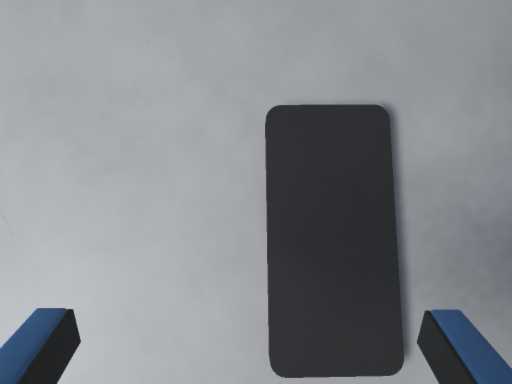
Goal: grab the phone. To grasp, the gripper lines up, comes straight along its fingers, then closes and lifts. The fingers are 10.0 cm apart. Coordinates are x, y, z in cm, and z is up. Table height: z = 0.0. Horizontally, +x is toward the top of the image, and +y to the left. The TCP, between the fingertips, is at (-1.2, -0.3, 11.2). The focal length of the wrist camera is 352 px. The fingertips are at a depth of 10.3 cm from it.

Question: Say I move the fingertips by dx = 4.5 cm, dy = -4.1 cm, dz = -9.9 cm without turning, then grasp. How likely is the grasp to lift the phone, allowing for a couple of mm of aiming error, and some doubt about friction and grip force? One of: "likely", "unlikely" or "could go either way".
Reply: could go either way

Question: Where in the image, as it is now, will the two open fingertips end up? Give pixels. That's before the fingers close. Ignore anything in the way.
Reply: (234, 202) and (403, 204)

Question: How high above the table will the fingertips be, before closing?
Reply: 1.3 cm
